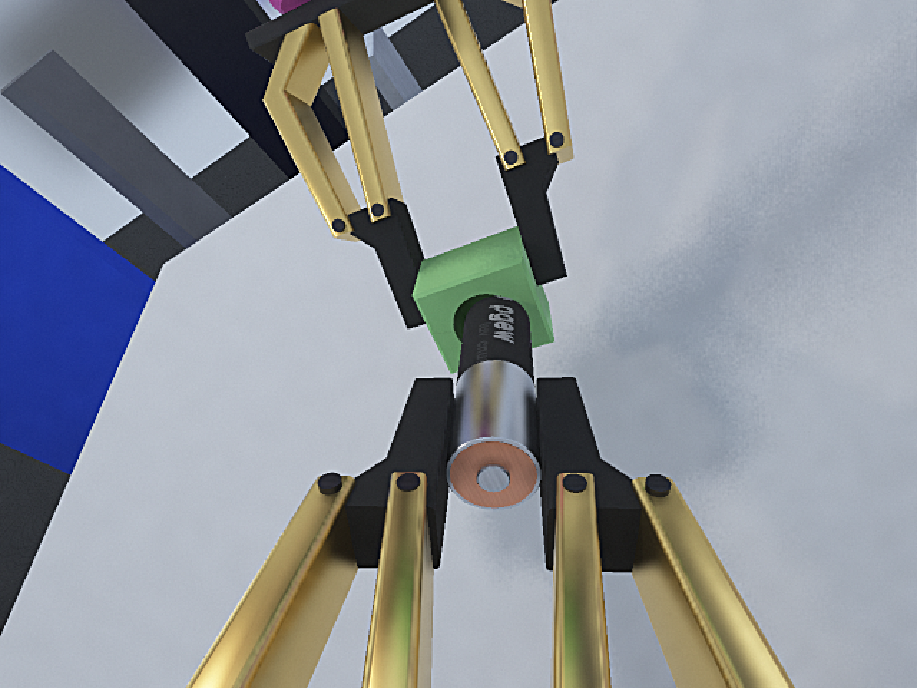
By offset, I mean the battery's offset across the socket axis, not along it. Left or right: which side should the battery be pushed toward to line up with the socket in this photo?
left
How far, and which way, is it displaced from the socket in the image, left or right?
3 mm right
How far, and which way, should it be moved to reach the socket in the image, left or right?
3 mm left
